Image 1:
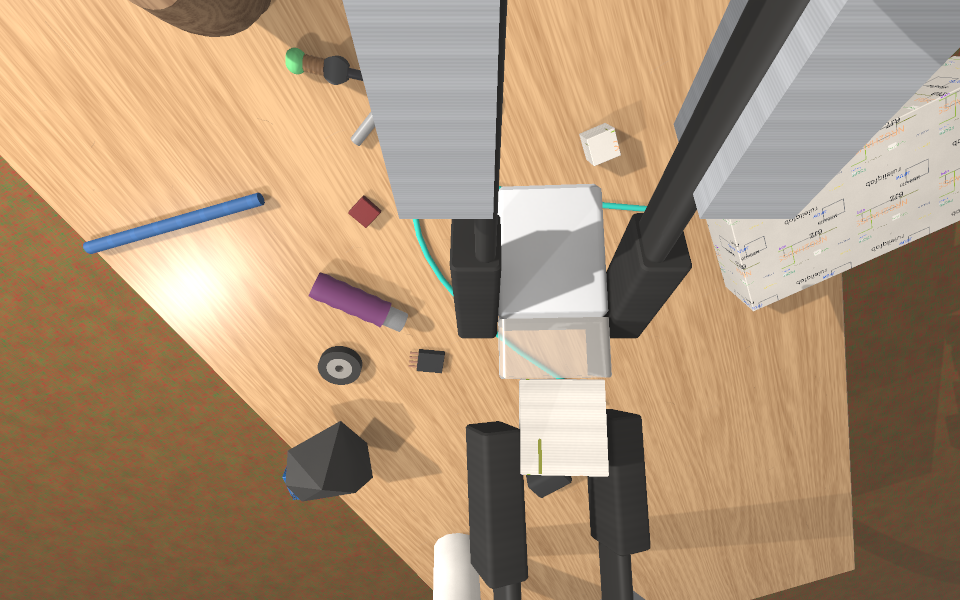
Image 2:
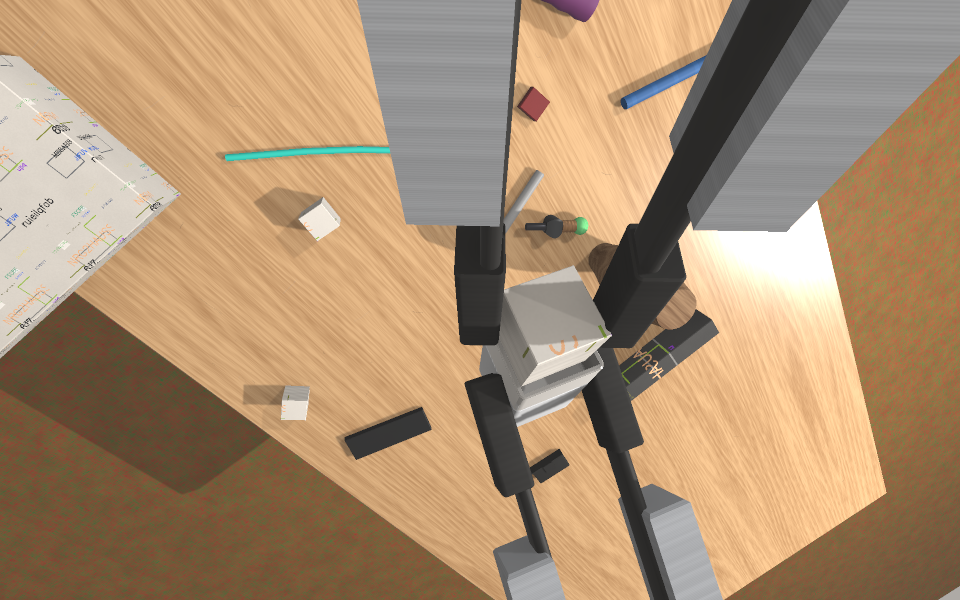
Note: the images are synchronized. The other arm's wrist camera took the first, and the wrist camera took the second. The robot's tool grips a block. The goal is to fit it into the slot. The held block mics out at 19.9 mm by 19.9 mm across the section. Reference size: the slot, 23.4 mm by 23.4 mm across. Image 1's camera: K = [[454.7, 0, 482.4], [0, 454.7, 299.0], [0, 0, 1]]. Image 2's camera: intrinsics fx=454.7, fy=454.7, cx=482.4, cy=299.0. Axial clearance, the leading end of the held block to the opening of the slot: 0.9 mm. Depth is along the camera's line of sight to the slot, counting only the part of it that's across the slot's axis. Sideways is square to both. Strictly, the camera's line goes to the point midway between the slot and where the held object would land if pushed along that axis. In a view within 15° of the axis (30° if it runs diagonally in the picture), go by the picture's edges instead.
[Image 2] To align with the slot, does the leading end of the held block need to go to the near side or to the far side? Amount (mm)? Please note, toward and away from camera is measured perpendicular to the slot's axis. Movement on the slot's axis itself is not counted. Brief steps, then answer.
Image 2: leading end at x=537, y=341, slot at x=544, y=341
Image 1: leading end at x=557, y=380, slot at x=550, y=376
Let g be the gap along the axis, d the offset away from image 2's camera, and s the offset to the right in image 2
s ≈ -1.7 mm
In image 2 it looks -0.7 mm out along the axis: 0.4 g + 0.92 d + 0.01 s = -0.7
In image 1 it looks 0.8 mm out along the axis: 1.0 g - 0.02 d + 0.02 s = 0.8
Solving: g = 0.8 mm, d = -1.1 mm
So: far side, 1.1 mm
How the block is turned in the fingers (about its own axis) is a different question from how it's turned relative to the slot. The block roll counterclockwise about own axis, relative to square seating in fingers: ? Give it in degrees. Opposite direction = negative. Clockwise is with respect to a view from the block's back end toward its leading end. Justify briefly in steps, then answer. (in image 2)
Across its leading end, its midline runs from x=523, y=310 to x=553, y=373
Square in the fingers, that would run from x=536, y=308 to x=539, y=376
So it's rolled about 24° counterclockwise
So: 24
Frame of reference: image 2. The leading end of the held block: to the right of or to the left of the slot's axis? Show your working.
Leading end at x=537, y=341, slot at x=544, y=341
Gap along the axis ≈ 0.9 mm
Pushed straight in, it lands at x=537, y=342
Its miss has a component of 5.9 px left
Scale that way ≈ 3.57 px/mm
Offset = 5.9 / 3.57 = 1.7 mm
So: left
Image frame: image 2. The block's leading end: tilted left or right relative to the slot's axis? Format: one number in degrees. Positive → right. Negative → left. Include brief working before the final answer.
Leading end at x=537, y=341
20 mm back along its center line: x=554, y=315
If it were straight, that would be at x=551, y=311
The difference has a component of 4.8 px right
At about 4.19 px/mm, that's 4.8 / 4.19 = 1.1 mm
Its back end leans asin(1.1 / 20) = 3° that way, so its leading end points left
So: -3
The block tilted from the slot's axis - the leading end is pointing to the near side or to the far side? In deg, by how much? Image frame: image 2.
far side, 1 degree
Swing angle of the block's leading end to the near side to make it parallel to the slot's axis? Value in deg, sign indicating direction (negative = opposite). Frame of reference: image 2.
1
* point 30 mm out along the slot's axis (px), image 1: x=554, y=499
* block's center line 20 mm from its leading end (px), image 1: x=559, y=461
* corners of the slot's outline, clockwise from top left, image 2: x=490, y=319, x=562, y=294, x=600, y=364, x=523, y=394
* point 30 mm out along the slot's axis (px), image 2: x=567, y=293
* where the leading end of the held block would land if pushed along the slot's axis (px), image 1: x=557, y=376
